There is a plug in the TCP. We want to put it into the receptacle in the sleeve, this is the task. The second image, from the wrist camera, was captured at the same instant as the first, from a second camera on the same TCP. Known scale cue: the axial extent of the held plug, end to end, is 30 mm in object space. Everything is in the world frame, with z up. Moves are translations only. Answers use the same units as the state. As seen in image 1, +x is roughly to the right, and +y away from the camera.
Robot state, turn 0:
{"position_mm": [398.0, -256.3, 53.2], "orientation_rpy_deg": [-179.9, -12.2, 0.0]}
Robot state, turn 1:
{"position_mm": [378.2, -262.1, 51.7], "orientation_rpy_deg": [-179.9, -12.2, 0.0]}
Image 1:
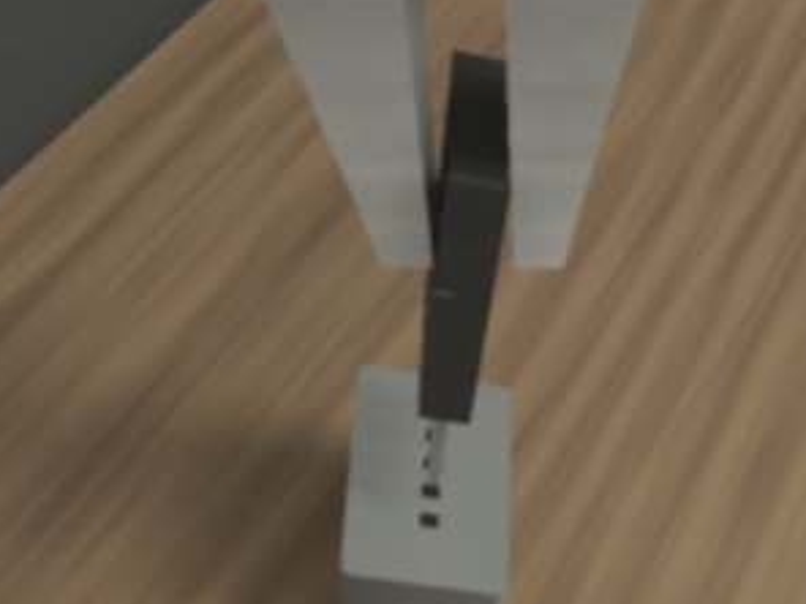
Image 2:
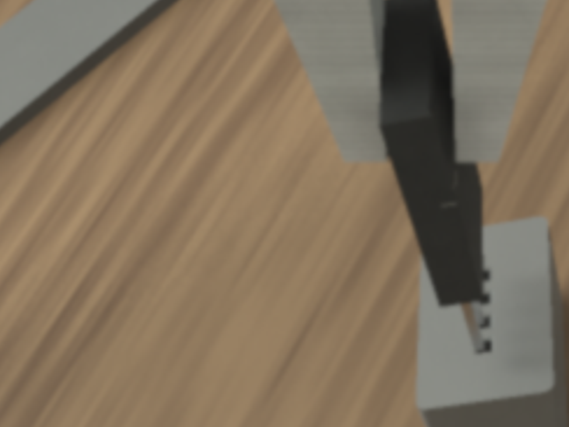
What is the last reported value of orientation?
[-179.9, -12.2, 0.0]
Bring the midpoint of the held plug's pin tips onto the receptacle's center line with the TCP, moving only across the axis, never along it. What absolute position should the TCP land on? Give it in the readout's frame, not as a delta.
[378.2, -264.3, 51.7]
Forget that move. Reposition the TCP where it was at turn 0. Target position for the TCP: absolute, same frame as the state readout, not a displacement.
[398.0, -256.3, 53.2]
